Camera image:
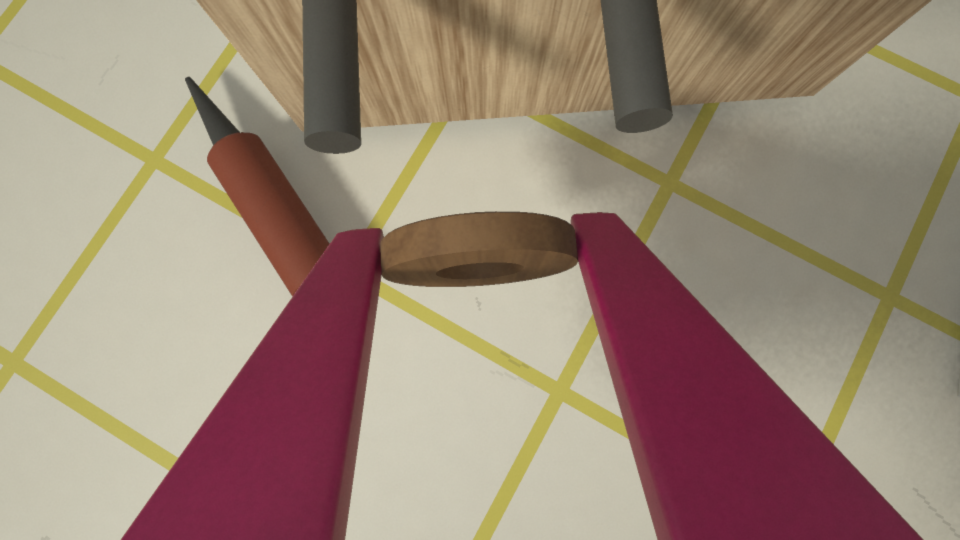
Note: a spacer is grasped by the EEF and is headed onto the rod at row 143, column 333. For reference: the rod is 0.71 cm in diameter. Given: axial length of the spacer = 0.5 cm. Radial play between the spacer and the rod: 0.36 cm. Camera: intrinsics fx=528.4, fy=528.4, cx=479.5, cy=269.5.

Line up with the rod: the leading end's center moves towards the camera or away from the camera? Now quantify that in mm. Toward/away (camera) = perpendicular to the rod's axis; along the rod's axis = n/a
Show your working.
Leading end at (477, 239), rod at (333, 143)
Gap along the axis ≈ 9.5 mm
Pushed straight on, it lands at (473, 183)
Its miss has a component of 43.3 px away from the camera
Scale that way ≈ 2.5 px/mm
Offset = 43.3 / 2.5 = 17.3 mm
=> 17.3 mm towards
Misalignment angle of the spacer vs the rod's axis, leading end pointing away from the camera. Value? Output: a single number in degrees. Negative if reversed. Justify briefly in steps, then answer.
If it were straight, the spacer would be seen about 77° from end-on
It's seen about 76° from end-on
Its back end leans 77 - 76 = 1° towards the camera, so its leading end points away from the camera
=> 1
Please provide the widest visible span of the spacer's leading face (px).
194
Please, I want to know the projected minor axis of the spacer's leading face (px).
47
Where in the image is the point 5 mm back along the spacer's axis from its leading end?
(479, 269)
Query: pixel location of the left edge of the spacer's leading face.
(380, 243)
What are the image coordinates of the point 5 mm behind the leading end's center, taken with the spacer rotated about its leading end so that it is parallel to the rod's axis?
(479, 269)
